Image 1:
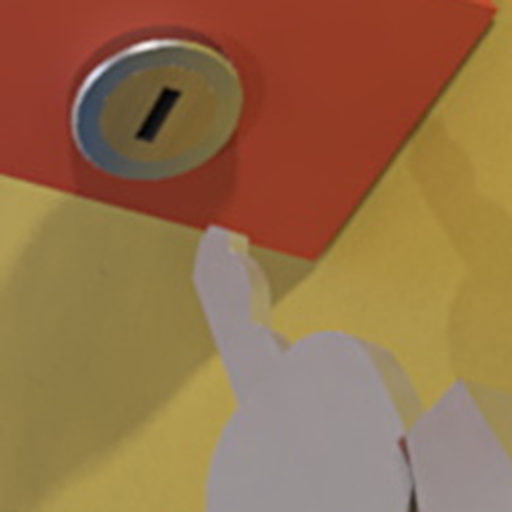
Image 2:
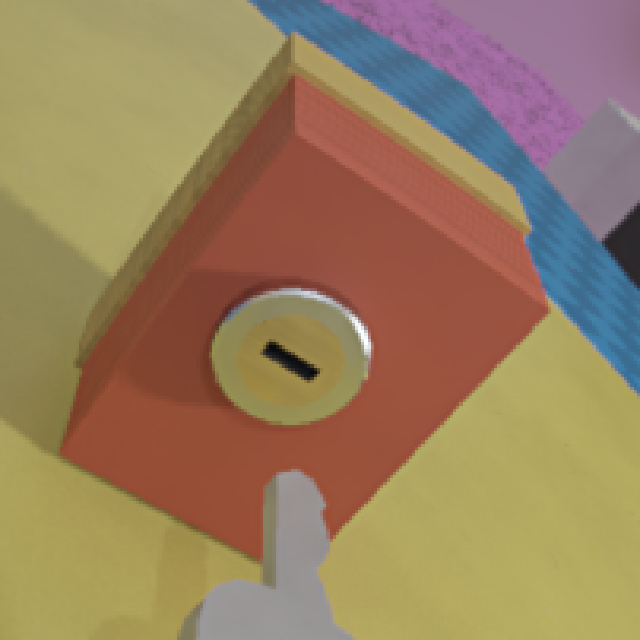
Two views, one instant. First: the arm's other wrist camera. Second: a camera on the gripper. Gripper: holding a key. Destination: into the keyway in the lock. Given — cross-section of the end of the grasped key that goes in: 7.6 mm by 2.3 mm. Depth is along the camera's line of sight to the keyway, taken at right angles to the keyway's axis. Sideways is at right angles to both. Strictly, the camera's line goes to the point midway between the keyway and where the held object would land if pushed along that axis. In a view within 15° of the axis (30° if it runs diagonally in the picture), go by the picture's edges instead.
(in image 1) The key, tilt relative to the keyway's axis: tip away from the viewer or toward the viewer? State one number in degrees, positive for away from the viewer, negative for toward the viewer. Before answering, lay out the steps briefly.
Tip at (214, 236)
30 mm back along its center line: (300, 455)
If it were straight, that would be at (300, 455)
The difference has a component of 0.0 px away from the viewer
At about 7.6 px/mm, that's 0.0 / 7.6 = 0.0 mm
Its tail end leans asin(0.0 / 30) = 0° that way
Answer: 0

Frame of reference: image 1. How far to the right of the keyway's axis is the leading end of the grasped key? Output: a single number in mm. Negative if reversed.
1.0

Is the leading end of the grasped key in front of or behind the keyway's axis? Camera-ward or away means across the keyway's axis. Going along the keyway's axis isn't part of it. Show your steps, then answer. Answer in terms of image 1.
Image 1: tip at (214, 236), keyway at (157, 114)
Image 2: tip at (298, 481), keyway at (290, 361)
Let g be the gap along the axis, d the offset away from image 1's camera, and s the offset to the right in image 1
s ≈ 1.0 mm
In image 1 it looks 13.8 mm out along the axis: 0.6 g + 0.8 d = 13.8
In image 2 it looks 0.9 mm across the axis (right is positive): -0.99 d + 0.15 s = 0.9
Solving: g = 24.0 mm, d = -0.8 mm
Answer: In front
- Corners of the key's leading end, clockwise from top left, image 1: (211, 225), (230, 231), (218, 247), (199, 241)
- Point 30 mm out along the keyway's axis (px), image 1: (221, 282)
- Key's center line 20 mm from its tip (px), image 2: (299, 606)
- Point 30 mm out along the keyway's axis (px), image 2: (290, 509)
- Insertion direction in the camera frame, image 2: [0.00, -0.68, 0.73]
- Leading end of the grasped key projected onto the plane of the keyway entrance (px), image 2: (297, 367)
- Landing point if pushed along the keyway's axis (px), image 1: (164, 106)
